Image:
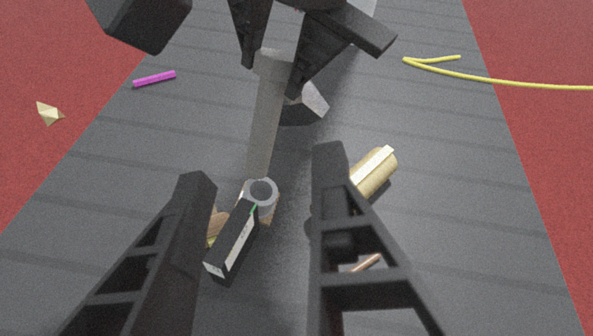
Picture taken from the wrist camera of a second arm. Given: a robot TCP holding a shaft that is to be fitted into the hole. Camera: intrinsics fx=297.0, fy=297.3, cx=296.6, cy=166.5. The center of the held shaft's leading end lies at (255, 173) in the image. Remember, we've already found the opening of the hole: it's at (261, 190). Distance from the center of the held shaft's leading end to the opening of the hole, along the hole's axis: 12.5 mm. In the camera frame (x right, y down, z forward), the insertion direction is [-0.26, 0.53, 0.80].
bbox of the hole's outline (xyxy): [249, 180, 272, 201]
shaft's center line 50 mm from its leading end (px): (265, 123)
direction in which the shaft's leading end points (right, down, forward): [-0.23, 0.82, 0.53]
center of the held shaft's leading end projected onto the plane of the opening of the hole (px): (253, 180)
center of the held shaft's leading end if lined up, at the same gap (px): (263, 183)
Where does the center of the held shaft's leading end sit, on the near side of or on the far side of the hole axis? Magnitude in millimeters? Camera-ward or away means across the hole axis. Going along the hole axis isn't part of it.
far side, 7.2 mm
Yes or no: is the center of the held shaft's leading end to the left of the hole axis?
yes
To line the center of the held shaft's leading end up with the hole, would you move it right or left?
right
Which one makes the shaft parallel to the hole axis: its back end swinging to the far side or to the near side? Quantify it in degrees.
near side, 22°
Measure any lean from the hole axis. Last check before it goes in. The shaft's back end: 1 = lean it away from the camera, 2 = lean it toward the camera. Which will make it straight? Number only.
2
